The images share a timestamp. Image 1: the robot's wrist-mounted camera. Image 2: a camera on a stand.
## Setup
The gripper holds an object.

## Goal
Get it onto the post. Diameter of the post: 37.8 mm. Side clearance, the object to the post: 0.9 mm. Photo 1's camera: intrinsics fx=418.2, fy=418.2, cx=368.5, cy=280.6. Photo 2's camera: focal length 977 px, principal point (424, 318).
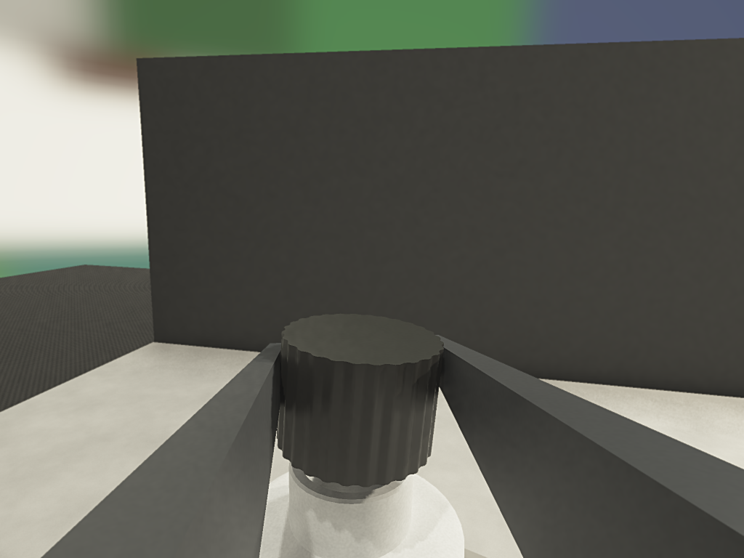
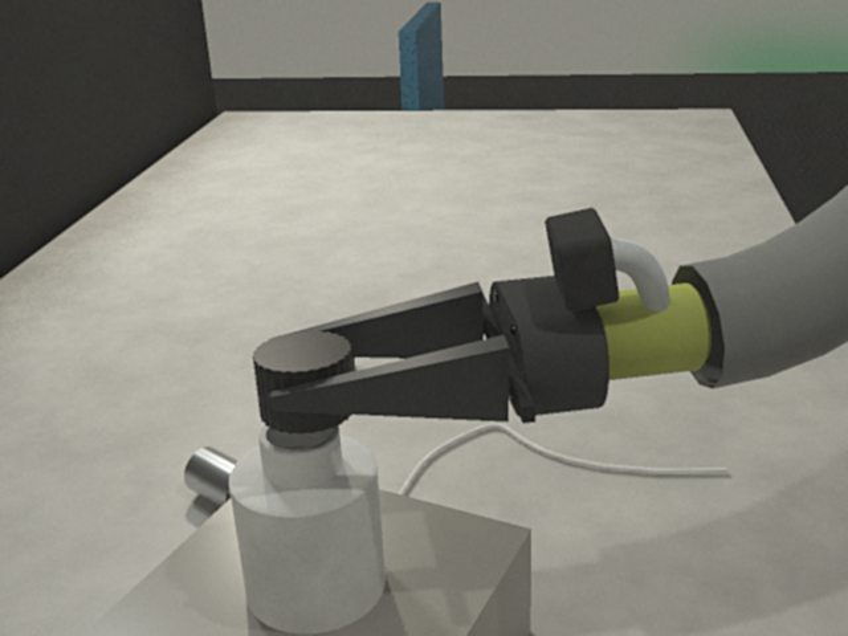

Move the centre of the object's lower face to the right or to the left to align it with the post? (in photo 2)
Left
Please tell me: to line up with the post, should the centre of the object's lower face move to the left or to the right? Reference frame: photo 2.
Left
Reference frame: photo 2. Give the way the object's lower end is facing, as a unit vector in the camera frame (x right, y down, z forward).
[0.04, 0.92, 0.38]
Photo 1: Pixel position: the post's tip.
(352, 458)
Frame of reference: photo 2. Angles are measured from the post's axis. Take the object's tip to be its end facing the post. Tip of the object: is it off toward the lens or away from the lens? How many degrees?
Toward the lens, 3°
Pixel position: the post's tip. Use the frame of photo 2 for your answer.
(298, 431)
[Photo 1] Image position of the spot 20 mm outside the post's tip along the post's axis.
(353, 397)
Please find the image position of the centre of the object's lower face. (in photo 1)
(354, 436)
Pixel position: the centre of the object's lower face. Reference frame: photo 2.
(308, 410)
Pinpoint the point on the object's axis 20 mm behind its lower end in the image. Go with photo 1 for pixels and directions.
(360, 370)
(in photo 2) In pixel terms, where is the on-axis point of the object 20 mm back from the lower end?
(304, 371)
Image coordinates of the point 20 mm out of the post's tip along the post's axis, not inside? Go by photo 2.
(294, 393)
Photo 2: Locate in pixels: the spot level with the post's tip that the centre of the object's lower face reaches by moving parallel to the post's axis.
(310, 429)
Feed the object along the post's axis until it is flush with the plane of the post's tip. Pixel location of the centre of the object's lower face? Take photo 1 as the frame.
(353, 468)
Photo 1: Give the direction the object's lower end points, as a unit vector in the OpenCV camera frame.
[-0.08, 0.98, 0.17]
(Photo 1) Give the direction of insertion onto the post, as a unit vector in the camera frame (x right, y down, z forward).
[-0.03, 0.98, 0.18]
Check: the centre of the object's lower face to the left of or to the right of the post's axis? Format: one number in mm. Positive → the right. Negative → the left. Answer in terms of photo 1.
0.7
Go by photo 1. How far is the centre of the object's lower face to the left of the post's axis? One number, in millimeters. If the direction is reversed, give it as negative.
-0.7
